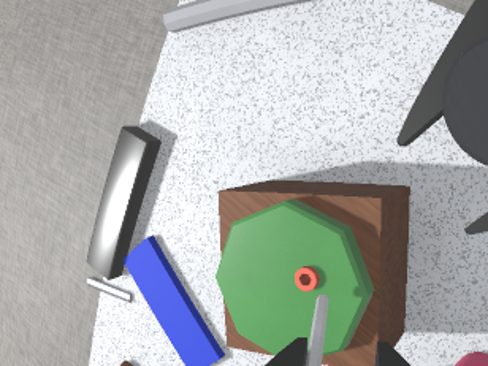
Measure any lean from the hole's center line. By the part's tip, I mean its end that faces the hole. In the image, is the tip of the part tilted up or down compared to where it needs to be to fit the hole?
up
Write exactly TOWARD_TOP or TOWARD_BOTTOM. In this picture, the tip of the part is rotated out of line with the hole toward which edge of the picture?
TOWARD_TOP
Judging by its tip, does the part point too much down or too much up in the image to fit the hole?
up
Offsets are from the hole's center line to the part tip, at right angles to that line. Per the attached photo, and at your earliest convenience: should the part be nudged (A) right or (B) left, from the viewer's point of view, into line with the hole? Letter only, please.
B
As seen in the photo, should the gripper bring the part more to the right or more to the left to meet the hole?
It should bring it more to the left.
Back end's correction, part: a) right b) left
b
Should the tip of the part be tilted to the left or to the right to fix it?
The tip should be tilted to the right.
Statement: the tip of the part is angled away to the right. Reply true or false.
false
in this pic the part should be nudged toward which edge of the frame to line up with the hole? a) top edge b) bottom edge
a
